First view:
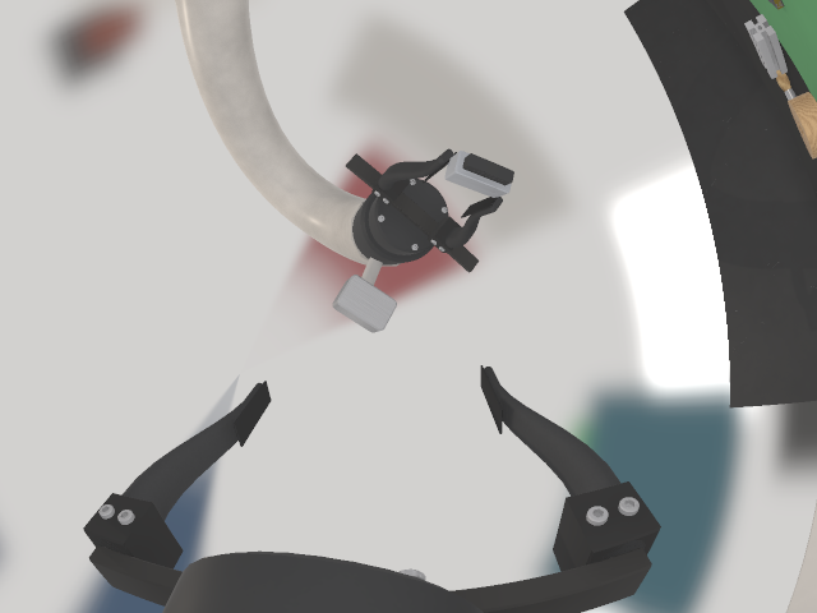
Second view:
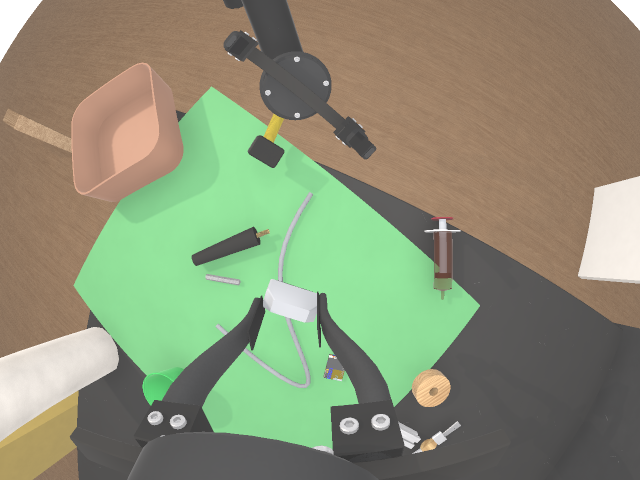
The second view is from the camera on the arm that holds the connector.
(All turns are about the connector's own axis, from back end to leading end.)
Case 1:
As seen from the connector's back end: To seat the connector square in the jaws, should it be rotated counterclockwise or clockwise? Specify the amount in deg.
Counterclockwise, 24.5°
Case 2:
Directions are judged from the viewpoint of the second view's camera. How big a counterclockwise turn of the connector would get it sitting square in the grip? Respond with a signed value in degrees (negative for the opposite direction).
24.5
